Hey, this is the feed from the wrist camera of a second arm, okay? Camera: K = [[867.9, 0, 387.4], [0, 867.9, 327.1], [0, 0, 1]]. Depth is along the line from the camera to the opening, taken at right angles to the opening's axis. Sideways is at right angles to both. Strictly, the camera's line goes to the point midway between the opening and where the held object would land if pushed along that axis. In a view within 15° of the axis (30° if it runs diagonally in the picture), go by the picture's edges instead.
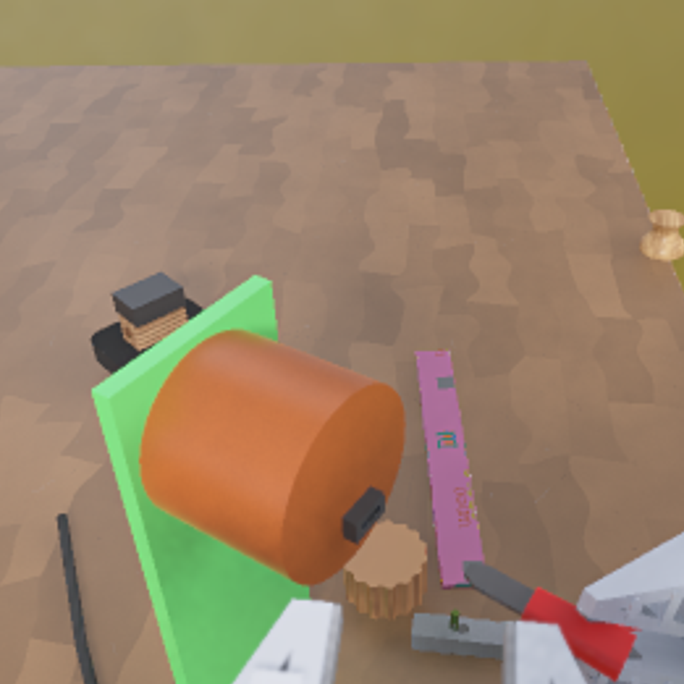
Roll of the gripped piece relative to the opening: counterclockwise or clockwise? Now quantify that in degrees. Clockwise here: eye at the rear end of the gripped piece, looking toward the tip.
Unclear from this view: somewhere between 32 degrees clockwise and 7 degrees counterclockwise. I'd look again from closer, or from another side.
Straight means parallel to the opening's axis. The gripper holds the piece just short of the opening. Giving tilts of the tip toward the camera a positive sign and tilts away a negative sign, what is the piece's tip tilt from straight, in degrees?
+7°
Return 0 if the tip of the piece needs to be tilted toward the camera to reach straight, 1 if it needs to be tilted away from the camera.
1
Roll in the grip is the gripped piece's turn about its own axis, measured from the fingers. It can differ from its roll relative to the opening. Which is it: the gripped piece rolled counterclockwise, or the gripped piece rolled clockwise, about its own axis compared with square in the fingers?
Counterclockwise
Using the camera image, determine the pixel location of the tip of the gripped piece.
(466, 569)
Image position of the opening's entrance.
(370, 518)
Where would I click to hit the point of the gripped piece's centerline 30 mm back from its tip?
(585, 635)
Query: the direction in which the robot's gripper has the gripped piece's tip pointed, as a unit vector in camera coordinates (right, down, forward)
[-0.85, -0.39, 0.36]
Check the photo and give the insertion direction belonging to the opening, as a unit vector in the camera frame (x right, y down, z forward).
[-0.84, -0.30, 0.46]
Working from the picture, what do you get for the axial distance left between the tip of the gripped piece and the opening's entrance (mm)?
27.8 mm
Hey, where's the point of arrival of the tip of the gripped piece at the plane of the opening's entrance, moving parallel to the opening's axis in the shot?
(368, 521)
